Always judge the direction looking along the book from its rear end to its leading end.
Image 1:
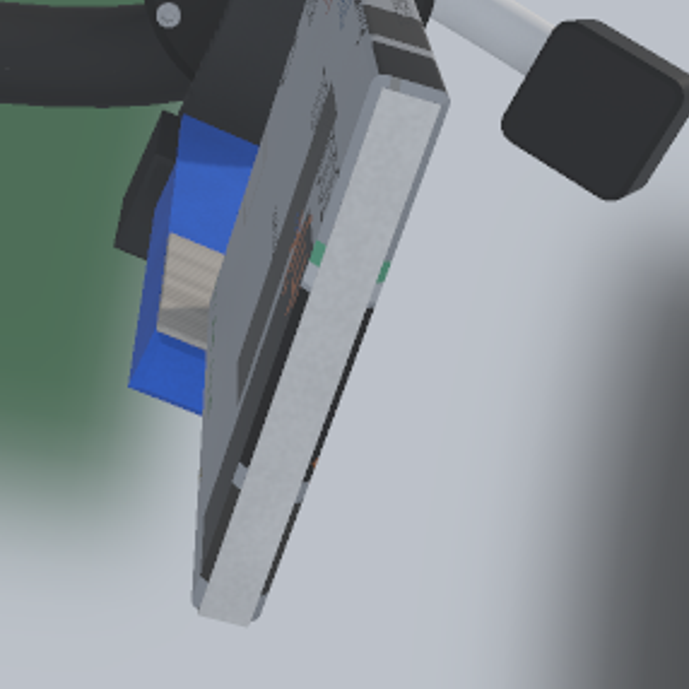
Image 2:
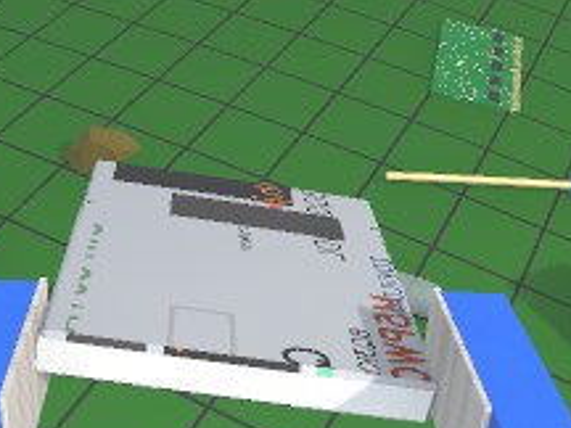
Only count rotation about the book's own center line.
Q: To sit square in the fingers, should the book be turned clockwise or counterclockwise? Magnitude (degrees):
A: 7° counterclockwise

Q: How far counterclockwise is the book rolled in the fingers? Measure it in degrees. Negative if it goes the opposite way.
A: -7

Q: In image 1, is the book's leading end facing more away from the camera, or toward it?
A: Toward
